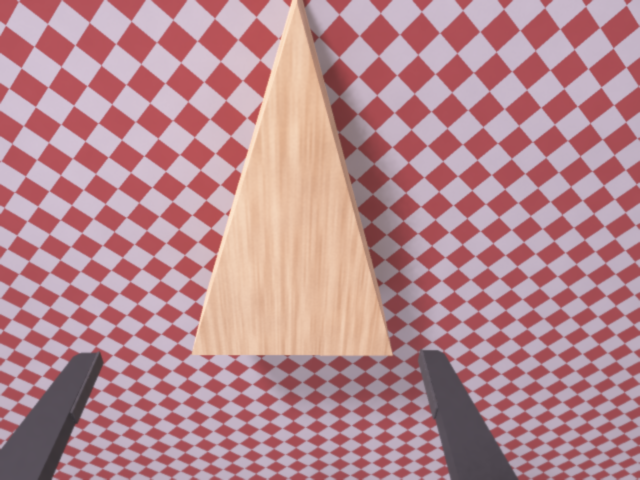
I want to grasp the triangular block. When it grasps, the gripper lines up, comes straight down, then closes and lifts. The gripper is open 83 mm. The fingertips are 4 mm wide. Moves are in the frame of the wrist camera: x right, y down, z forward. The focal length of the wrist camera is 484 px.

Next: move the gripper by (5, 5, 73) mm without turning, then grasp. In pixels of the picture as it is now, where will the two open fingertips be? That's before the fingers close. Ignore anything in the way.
(195, 325) and (396, 323)

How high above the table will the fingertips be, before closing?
14 mm

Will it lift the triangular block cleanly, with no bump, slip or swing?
No

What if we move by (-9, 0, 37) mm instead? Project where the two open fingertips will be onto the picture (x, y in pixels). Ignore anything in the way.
(124, 330) and (370, 329)

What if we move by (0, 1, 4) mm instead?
(109, 357) and (415, 355)

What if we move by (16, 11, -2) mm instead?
(159, 402) and (480, 399)

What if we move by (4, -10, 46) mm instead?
(170, 296) and (403, 295)

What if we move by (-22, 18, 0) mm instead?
(18, 425) and (337, 421)

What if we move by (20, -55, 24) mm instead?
(201, 160) and (466, 162)

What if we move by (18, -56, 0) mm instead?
(173, 141) and (488, 144)
